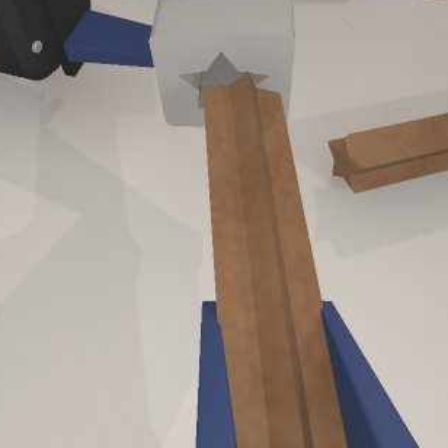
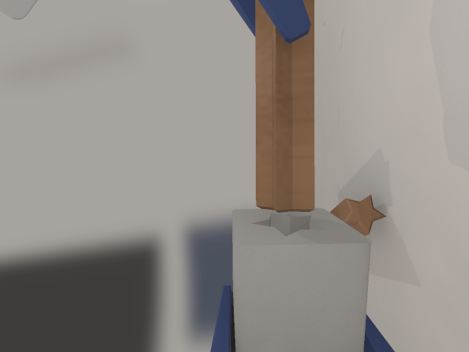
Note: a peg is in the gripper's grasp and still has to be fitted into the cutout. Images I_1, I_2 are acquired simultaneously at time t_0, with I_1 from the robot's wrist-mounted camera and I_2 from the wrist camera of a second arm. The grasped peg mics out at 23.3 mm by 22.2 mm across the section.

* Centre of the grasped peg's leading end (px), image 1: (238, 95)
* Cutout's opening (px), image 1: (223, 85)
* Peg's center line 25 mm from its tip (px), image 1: (247, 165)
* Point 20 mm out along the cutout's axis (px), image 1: (219, 137)
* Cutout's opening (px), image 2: (288, 222)
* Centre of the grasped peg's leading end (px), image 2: (286, 209)
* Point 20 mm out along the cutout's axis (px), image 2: (289, 170)
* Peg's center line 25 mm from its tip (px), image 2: (286, 146)
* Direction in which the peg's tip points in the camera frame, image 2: [0.00, 1.00, 0.01]
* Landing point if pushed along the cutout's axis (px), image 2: (286, 218)
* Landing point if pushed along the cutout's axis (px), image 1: (239, 86)
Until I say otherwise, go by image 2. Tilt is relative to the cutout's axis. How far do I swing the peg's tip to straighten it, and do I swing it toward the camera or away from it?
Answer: 7°, away from the camera
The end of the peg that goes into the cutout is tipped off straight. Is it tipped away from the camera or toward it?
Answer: toward
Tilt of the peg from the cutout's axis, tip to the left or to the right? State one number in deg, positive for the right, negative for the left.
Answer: 1
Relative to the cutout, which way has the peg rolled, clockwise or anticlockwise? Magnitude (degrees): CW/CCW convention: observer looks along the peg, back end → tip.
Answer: 13° clockwise
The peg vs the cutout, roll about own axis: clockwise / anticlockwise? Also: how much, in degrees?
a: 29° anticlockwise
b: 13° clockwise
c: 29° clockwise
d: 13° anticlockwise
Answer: b
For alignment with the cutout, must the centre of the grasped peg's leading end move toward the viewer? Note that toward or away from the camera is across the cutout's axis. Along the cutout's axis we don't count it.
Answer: Yes
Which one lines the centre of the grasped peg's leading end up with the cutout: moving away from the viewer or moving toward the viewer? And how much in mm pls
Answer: 5 mm toward
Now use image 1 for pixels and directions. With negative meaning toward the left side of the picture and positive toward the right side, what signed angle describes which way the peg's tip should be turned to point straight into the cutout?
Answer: +7°
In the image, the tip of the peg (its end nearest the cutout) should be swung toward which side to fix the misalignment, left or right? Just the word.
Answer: right
